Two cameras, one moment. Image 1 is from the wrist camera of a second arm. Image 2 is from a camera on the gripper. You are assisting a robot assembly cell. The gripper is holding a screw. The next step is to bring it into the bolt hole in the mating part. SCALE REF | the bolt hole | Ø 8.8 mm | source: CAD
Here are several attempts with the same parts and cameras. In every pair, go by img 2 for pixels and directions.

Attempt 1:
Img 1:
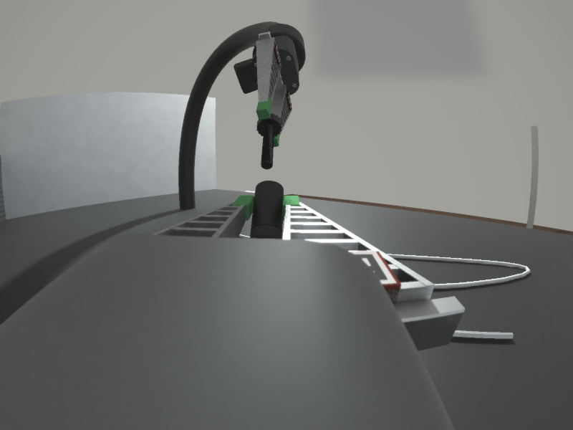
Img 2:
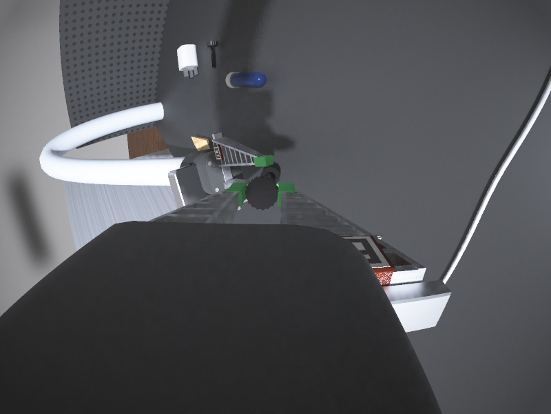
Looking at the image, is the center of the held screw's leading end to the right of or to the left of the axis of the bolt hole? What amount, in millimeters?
0.0 mm
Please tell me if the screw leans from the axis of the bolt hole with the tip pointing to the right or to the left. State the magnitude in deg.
right, 1 degree
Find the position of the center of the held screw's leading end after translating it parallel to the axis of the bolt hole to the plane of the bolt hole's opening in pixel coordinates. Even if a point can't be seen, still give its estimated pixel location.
(270, 173)

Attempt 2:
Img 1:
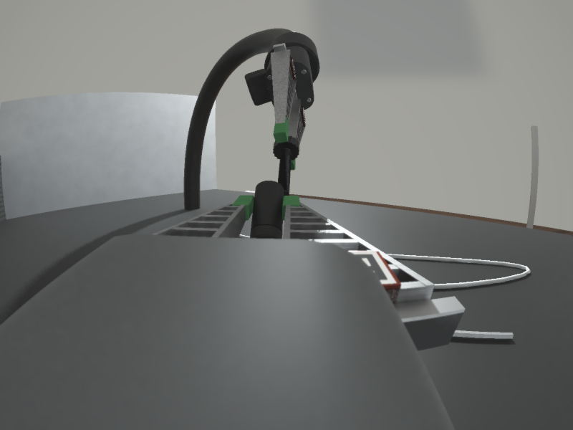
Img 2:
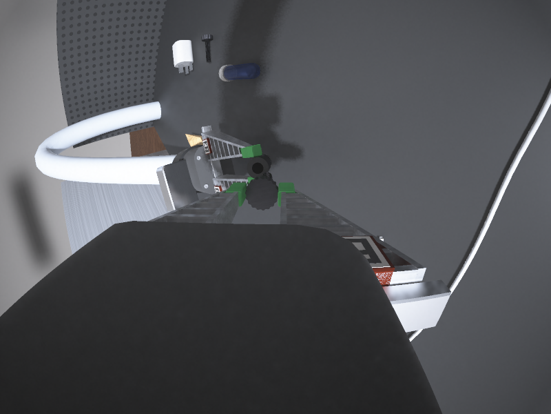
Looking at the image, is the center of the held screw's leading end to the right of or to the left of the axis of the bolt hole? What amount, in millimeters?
right, 7.3 mm
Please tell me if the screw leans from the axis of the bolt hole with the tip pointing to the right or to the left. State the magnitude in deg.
left, 1 degree
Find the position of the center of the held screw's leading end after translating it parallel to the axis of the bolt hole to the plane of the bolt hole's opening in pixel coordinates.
(267, 176)

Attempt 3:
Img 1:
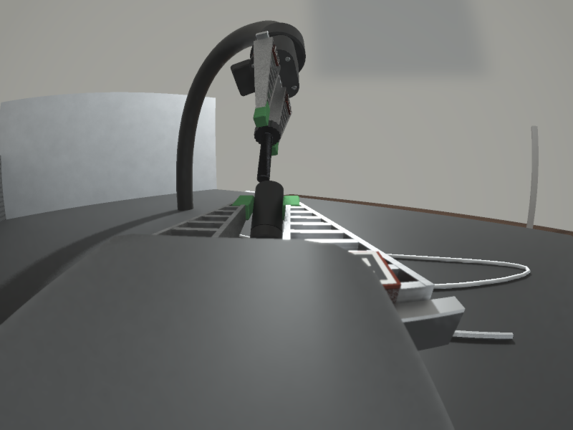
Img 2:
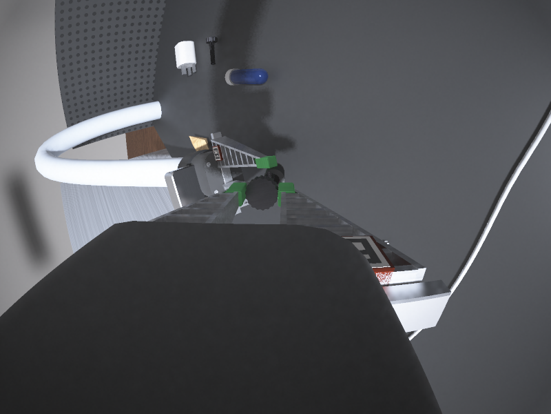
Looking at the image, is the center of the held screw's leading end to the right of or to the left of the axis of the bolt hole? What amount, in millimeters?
left, 3.1 mm
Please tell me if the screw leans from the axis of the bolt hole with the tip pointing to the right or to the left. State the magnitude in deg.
right, 2 degrees
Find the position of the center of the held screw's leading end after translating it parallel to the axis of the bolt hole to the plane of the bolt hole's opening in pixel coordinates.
(270, 175)

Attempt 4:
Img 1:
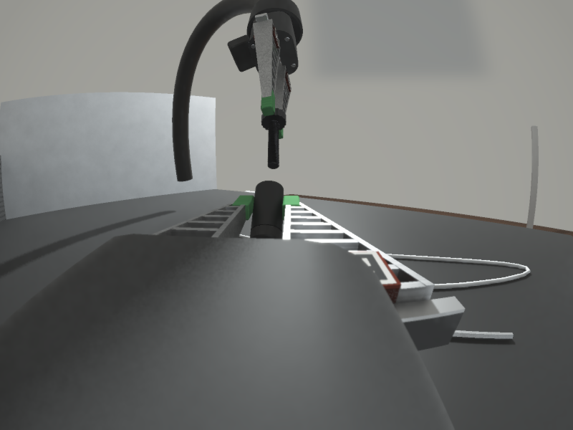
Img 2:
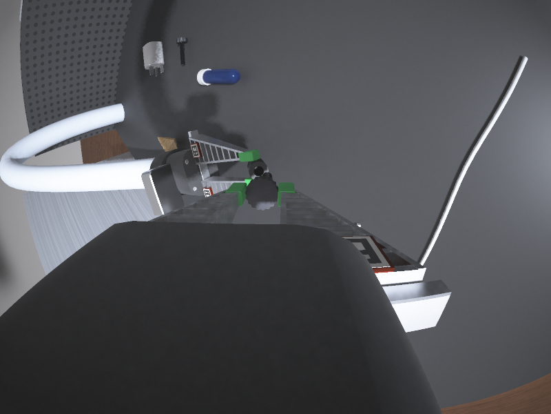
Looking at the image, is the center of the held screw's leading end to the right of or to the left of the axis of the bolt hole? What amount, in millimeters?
right, 4.2 mm
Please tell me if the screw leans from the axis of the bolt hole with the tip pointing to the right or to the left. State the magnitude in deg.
right, 11 degrees
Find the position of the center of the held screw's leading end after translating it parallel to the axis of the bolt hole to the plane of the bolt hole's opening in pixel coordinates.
(263, 171)
